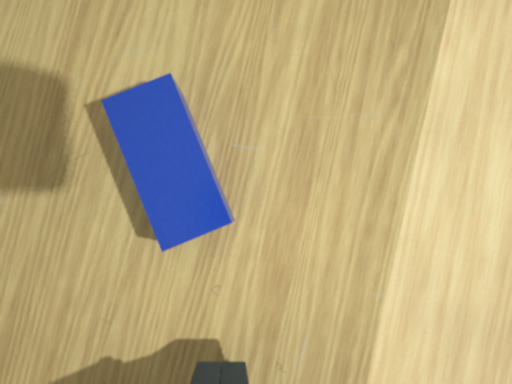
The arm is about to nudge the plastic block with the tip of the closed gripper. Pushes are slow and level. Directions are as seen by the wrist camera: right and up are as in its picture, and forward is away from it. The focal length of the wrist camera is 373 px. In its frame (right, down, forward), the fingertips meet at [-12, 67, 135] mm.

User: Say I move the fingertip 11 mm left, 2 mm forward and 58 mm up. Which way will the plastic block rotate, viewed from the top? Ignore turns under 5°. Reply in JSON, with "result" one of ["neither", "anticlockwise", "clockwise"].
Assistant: {"result": "neither"}

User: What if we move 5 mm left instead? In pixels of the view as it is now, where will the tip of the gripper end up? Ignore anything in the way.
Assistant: [206, 378]

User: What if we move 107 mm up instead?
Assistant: [222, 82]
